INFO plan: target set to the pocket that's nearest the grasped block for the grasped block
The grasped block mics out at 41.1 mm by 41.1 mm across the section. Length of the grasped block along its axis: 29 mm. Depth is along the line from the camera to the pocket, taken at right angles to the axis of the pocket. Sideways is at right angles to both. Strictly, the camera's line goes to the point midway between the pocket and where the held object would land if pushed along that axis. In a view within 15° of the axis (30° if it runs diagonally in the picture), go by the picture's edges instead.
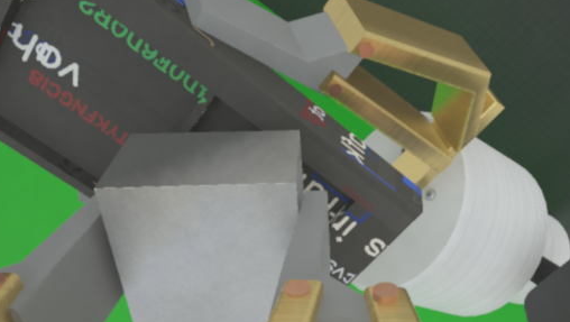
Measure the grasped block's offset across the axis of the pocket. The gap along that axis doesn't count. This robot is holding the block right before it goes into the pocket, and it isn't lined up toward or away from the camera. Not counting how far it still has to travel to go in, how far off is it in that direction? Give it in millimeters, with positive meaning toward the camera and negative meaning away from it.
+7 mm

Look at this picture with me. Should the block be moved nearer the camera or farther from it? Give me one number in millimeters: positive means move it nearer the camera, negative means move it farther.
-7 mm

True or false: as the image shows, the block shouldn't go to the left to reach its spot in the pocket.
True

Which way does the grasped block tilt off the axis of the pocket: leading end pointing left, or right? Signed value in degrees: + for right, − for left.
-7

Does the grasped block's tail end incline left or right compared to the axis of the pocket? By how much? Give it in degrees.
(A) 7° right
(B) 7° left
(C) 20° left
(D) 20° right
A

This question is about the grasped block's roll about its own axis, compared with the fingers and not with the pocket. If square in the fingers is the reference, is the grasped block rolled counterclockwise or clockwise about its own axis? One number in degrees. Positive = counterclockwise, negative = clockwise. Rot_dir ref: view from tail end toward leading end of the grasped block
0

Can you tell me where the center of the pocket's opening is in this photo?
(241, 207)

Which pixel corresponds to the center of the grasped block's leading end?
(227, 204)

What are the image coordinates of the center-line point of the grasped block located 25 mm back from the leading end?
(213, 256)

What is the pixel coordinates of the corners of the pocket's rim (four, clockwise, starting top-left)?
(215, 95), (355, 201), (263, 299), (130, 214)

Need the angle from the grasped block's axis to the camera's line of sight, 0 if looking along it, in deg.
30°

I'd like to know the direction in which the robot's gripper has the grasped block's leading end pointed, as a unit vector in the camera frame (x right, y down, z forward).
[-0.10, -0.56, 0.82]

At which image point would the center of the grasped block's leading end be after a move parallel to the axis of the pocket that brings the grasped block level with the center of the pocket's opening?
(238, 182)
